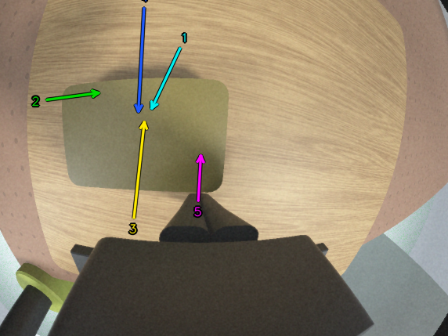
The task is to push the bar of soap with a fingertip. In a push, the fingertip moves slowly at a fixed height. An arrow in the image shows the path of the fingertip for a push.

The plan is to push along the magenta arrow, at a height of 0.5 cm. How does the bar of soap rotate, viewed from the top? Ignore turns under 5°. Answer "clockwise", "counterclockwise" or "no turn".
counterclockwise
